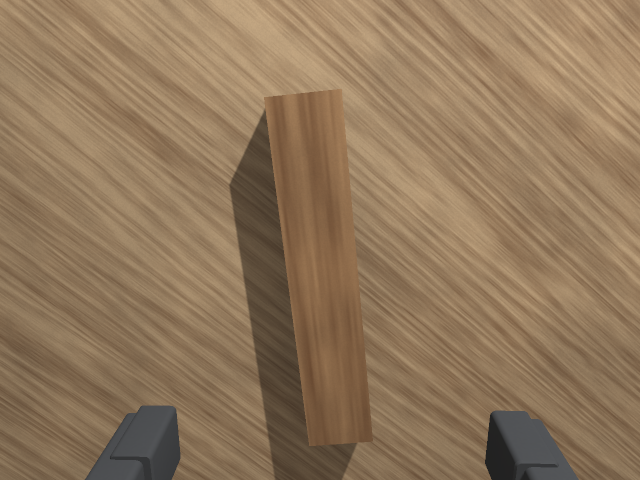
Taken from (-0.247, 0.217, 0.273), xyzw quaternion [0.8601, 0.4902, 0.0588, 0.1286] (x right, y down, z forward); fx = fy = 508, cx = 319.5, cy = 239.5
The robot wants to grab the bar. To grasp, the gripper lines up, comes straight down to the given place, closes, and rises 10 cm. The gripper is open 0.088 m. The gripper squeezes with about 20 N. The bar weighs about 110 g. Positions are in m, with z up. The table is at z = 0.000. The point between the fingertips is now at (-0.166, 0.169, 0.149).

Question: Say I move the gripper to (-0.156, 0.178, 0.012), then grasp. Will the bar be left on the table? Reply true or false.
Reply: false
